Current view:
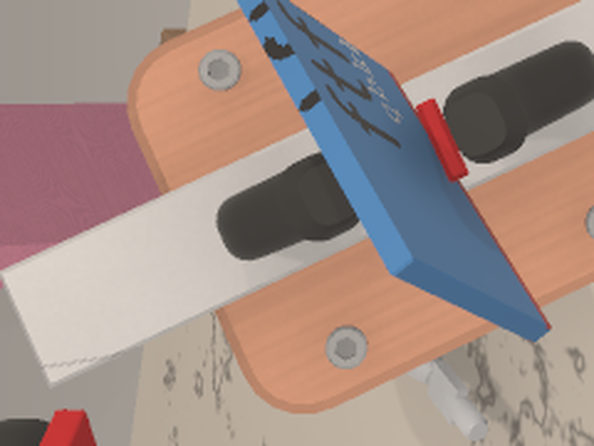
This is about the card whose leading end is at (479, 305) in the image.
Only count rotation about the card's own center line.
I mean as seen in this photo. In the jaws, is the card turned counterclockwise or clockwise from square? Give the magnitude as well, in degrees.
Counterclockwise, 17 degrees
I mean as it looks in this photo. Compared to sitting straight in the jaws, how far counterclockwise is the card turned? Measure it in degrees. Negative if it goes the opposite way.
17
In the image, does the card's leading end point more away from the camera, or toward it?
Toward
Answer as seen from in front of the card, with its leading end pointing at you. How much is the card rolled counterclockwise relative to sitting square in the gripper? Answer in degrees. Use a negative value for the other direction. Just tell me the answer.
17
